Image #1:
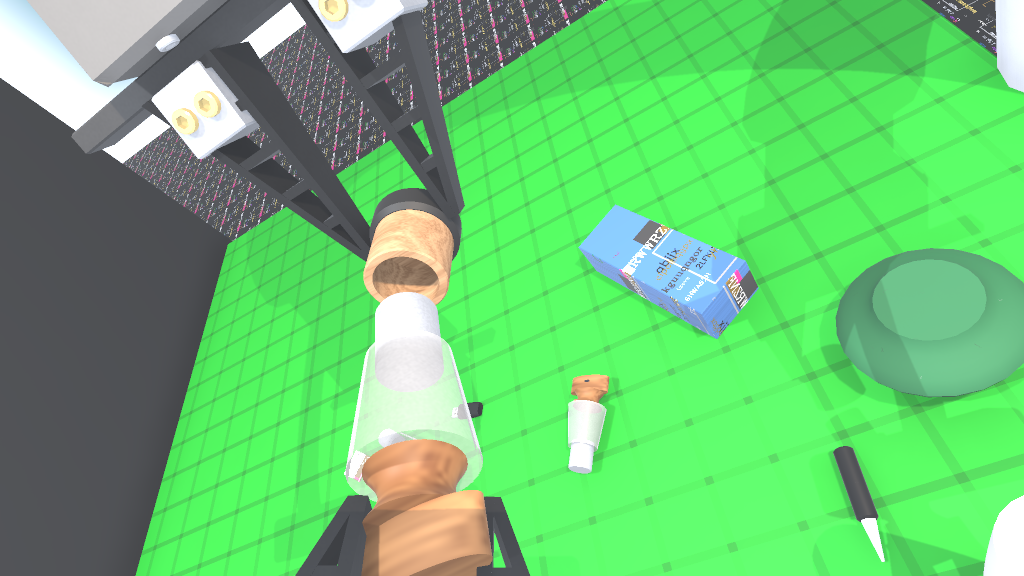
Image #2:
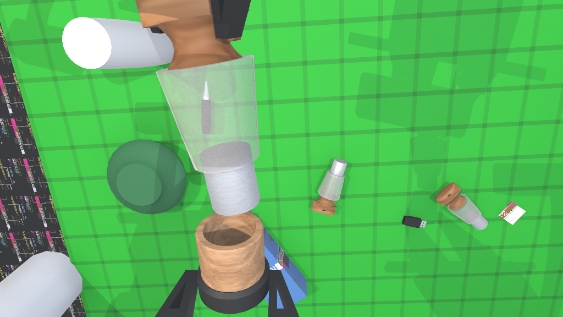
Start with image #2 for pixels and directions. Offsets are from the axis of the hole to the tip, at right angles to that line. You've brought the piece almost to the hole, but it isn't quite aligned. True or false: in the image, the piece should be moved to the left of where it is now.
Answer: True
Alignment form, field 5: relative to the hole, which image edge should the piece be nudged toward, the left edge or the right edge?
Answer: Left edge
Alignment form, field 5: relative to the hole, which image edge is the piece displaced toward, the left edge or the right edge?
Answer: Right edge
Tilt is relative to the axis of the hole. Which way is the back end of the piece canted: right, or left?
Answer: It's canted left.
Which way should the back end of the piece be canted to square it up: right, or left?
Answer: It should be canted right.
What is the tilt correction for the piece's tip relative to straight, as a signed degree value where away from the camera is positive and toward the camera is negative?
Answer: +7°
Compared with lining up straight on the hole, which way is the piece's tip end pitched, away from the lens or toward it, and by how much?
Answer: Toward the lens, 7°
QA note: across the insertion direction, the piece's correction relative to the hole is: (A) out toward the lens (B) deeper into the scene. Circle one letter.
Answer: A
